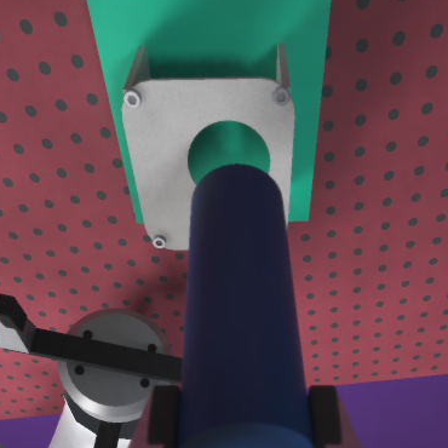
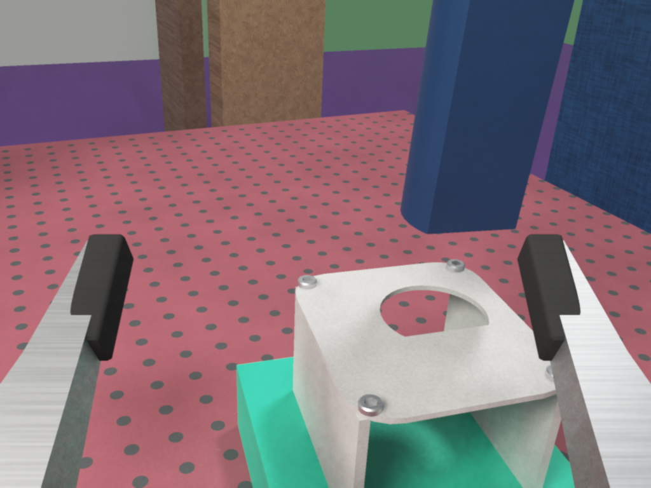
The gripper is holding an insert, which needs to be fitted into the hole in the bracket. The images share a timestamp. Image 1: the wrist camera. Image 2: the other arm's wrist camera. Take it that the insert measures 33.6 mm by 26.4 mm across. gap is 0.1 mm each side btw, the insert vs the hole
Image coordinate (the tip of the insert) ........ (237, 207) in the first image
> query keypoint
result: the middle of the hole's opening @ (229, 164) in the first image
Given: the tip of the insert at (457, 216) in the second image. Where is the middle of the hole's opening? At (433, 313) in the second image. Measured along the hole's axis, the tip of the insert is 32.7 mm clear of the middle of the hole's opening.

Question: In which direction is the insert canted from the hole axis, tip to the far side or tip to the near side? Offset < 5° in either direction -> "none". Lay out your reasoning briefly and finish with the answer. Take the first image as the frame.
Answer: If it were straight, the insert would be seen about 32° from end-on
It's seen about 35° from end-on
Its rear end leans 35 - 32 = 3° to the far side, so its tip points to the near side
=> none
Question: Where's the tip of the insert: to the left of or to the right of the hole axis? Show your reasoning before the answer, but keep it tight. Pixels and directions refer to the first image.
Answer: Tip at (237, 207), hole at (229, 164)
Gap along the axis ≈ 32.7 mm
Pushed straight in, it lands at (237, 161)
Its miss has a component of 8.9 px right
Scale that way ≈ 2.46 px/mm
Offset = 8.9 / 2.46 = 3.6 mm
=> Right
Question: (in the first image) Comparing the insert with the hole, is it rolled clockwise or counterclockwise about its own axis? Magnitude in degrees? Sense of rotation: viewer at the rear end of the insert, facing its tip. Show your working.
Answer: Across its tip, its midline runs from (191, 208) to (282, 206)
Matched to the hole, that would run from (191, 209) to (282, 206)
So it's rolled about 1° clockwise
=> Clockwise, 1°
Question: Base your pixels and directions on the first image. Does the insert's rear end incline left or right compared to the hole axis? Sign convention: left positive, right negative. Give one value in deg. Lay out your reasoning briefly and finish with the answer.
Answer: Tip at (237, 207)
50 mm back along its center line: (240, 307)
If it were straight, that would be at (235, 301)
The difference has a component of 5.1 px right
At about 3.28 px/mm, that's 5.1 / 3.28 = 1.6 mm
Its rear end leans asin(1.6 / 50) = 2° that way, so its tip points left
=> -2
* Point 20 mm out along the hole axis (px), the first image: (228, 191)
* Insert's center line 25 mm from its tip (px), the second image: (474, 134)
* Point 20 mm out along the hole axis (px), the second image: (441, 257)
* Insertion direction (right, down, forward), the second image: [-0.04, 0.89, 0.46]
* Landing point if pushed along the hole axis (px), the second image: (443, 310)
